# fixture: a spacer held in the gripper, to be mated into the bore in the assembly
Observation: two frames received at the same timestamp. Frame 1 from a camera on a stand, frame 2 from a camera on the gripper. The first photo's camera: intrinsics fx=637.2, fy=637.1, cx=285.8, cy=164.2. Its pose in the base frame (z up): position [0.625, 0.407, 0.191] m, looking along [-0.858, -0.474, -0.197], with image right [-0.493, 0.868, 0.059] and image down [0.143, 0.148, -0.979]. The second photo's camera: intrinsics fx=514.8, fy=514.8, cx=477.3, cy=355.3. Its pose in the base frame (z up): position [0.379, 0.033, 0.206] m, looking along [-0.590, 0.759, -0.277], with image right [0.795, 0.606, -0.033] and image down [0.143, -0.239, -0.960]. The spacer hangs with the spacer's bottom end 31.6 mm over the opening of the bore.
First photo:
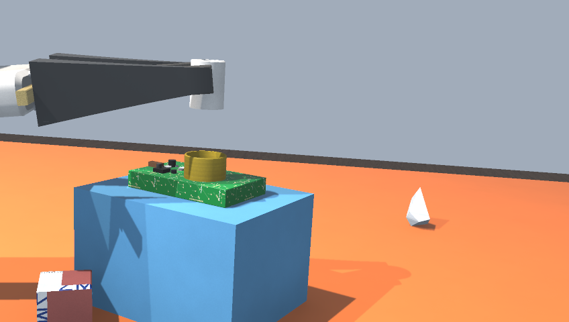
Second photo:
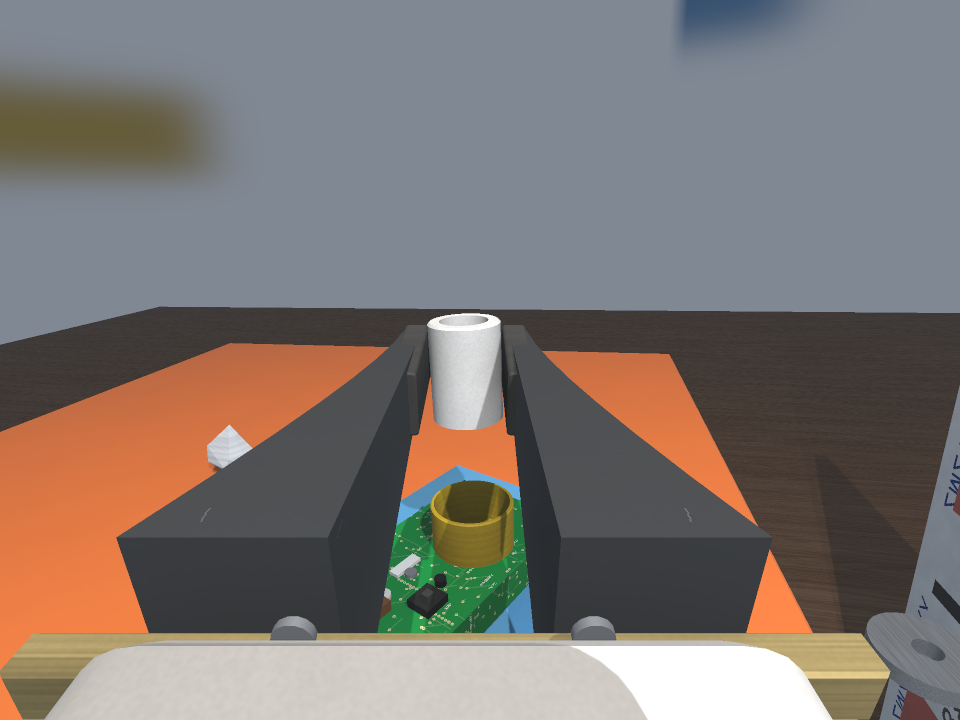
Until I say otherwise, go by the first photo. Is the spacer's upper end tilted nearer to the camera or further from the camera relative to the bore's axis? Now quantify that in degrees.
0.4 deg further
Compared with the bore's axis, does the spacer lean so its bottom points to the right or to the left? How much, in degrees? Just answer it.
0.0 deg
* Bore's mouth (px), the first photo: (205, 154)
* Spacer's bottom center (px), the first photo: (206, 107)
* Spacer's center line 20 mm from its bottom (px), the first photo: (207, 77)
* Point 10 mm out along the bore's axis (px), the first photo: (206, 139)
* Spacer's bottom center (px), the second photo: (468, 415)
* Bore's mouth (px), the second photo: (471, 501)
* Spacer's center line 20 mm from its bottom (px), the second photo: (465, 356)
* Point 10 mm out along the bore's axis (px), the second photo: (470, 474)
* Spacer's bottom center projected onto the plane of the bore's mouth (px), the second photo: (471, 501)
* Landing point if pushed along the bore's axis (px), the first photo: (205, 154)
